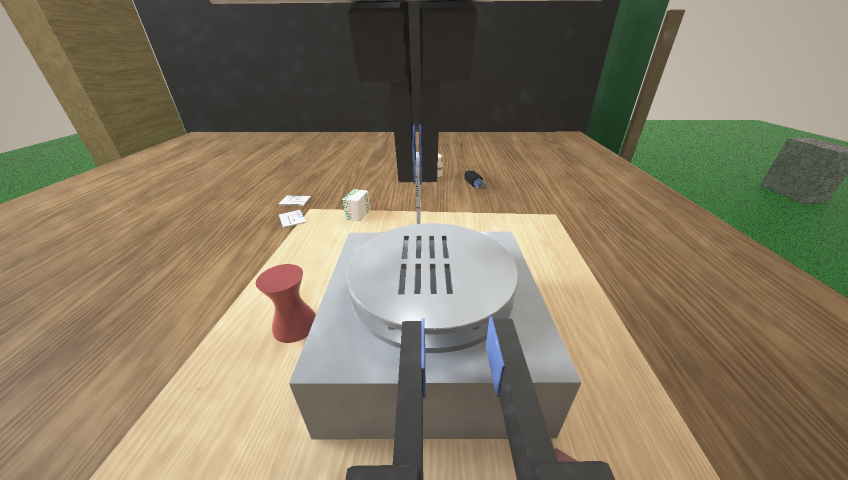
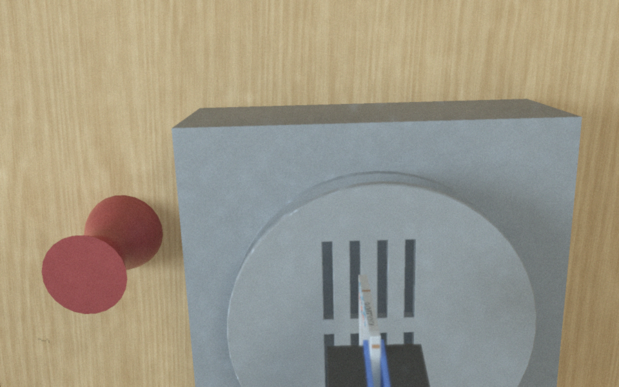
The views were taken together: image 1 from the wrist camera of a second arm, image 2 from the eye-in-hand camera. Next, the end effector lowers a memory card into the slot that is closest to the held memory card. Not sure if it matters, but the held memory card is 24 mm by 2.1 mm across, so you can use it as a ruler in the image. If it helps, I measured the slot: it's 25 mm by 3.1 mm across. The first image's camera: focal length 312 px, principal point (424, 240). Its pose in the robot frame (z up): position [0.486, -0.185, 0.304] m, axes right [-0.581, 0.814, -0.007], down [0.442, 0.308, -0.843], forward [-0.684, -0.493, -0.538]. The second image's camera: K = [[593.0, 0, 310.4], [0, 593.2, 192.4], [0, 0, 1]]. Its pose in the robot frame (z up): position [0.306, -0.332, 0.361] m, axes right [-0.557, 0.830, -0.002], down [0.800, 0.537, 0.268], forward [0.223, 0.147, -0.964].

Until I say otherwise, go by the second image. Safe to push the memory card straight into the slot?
Yes. It's lined up and straight, so guide it straight in.
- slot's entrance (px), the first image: (418, 246)
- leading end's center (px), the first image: (418, 213)
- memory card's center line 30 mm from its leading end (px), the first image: (417, 162)
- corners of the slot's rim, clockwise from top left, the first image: (416, 235), (421, 235), (421, 258), (415, 258)
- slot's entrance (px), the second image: (355, 280)
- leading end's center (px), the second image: (362, 317)
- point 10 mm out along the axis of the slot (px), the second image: (357, 295)
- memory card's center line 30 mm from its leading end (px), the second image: (374, 383)
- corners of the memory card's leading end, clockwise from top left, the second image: (358, 274), (366, 274), (367, 358), (359, 358)
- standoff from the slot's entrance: 22.8 mm
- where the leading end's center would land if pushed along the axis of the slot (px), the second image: (356, 281)
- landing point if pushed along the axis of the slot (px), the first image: (419, 246)
